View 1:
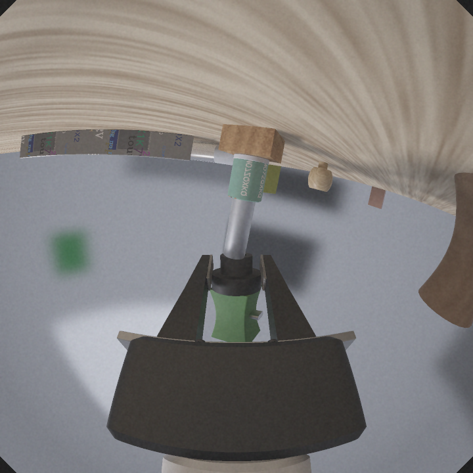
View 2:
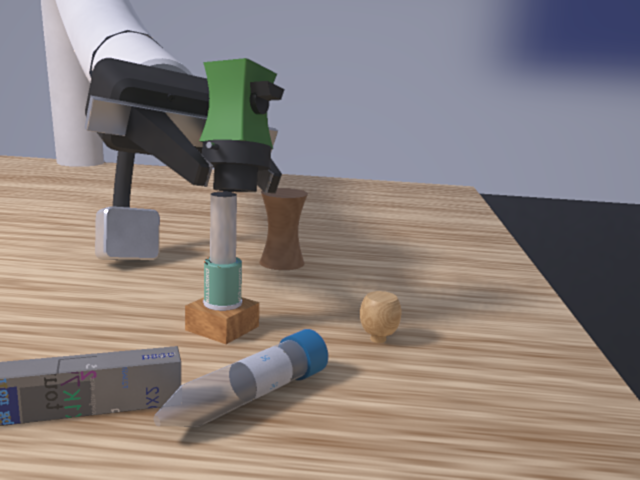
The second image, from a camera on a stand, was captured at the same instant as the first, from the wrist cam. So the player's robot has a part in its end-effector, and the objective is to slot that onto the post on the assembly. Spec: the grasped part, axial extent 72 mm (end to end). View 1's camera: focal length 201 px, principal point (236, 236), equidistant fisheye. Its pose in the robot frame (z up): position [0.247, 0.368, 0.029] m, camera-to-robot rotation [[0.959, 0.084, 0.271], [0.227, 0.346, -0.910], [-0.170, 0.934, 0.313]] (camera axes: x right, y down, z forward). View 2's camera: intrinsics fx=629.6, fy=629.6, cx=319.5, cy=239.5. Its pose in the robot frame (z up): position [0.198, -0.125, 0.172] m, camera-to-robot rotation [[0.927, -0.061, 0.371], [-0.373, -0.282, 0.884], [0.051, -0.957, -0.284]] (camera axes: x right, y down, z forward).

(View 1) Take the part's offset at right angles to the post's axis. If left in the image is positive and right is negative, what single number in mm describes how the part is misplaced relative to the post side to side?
-1.8 mm
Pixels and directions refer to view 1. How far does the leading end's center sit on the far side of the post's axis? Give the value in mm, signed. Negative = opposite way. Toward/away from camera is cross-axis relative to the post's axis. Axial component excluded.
9.7
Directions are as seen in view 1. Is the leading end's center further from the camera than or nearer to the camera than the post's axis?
further
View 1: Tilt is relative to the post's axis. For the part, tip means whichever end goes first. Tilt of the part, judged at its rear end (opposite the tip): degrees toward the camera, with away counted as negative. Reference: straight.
13°
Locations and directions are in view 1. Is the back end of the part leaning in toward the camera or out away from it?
toward
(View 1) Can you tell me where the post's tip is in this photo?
(234, 254)
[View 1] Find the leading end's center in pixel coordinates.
(236, 254)
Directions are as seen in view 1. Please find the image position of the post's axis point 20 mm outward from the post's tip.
(229, 277)
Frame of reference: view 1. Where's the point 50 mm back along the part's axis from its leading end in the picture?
(236, 312)
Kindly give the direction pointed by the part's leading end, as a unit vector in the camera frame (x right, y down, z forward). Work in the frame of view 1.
[0.00, -1.00, -0.09]
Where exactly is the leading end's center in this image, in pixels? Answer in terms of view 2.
(234, 190)
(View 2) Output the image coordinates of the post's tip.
(223, 194)
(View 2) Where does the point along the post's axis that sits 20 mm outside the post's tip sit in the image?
(223, 161)
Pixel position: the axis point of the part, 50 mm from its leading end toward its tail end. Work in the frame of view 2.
(239, 105)
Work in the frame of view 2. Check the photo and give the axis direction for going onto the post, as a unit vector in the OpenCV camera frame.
[-0.05, 0.96, 0.28]
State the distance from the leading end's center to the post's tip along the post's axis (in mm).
3.9 mm
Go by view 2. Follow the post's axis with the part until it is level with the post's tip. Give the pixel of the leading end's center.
(234, 197)
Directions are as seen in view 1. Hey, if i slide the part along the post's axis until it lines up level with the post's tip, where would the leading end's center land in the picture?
(237, 250)
